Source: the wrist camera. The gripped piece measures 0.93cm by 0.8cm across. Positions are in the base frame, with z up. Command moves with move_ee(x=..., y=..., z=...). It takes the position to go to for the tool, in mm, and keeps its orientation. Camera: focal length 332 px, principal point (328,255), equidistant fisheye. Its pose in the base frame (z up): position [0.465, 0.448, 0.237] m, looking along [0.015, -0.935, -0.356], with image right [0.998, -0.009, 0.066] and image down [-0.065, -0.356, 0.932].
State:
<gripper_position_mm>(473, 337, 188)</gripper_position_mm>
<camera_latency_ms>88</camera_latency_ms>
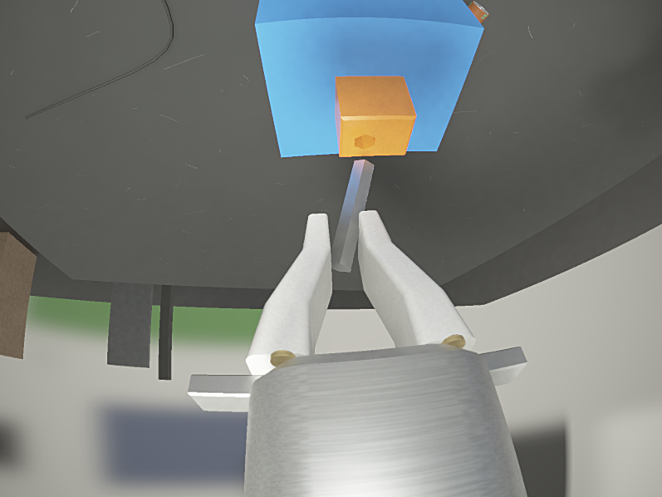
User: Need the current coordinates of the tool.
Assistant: (473, 337, 188)
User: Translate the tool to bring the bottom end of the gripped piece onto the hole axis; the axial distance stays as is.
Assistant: move_ee(x=474, y=341, z=188)
